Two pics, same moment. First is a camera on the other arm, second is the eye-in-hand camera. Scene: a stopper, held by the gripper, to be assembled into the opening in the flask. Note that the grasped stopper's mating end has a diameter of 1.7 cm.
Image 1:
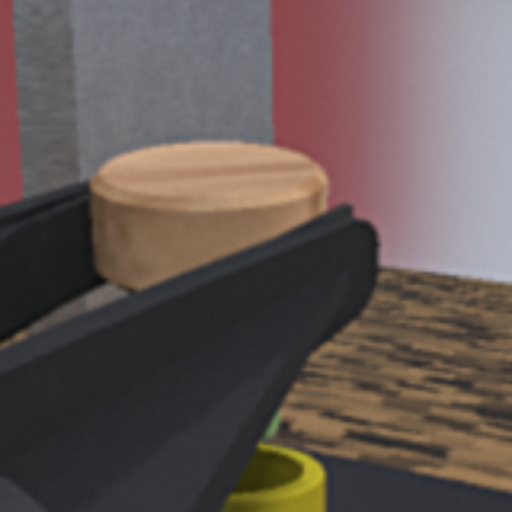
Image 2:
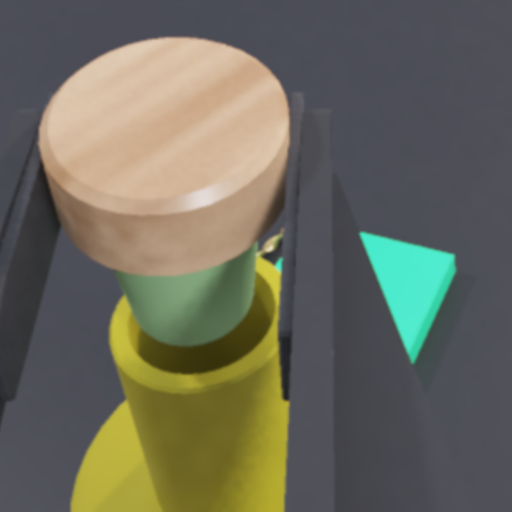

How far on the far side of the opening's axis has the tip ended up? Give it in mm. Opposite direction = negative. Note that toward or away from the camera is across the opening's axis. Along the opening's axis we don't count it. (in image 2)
-2.1

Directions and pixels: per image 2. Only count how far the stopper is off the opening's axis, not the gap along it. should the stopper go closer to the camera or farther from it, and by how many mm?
farther from the camera, 2.1 mm

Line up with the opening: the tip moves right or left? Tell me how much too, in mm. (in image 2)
Right, 0.5 mm

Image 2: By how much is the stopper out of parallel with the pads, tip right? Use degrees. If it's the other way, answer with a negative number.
0

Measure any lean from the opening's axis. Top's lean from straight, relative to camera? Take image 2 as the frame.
9° toward the camera.

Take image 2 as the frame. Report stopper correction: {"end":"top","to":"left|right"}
{"end":"top","to":"left"}

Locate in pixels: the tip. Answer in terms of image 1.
[214, 423]

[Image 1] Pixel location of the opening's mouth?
[225, 469]

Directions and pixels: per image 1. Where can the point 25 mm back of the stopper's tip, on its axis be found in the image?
[209, 203]

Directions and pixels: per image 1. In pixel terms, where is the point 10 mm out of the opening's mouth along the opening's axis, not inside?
[223, 382]

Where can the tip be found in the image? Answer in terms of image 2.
[192, 292]

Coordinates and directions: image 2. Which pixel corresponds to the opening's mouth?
[201, 313]

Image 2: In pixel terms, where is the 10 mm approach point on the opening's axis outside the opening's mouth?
[187, 252]

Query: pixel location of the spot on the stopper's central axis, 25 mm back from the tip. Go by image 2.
[168, 139]

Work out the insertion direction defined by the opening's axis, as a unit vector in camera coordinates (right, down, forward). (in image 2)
[0.09, 0.84, 0.53]

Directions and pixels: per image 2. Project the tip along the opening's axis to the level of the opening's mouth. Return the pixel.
[200, 328]

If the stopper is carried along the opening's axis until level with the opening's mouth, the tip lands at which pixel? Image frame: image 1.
[215, 474]
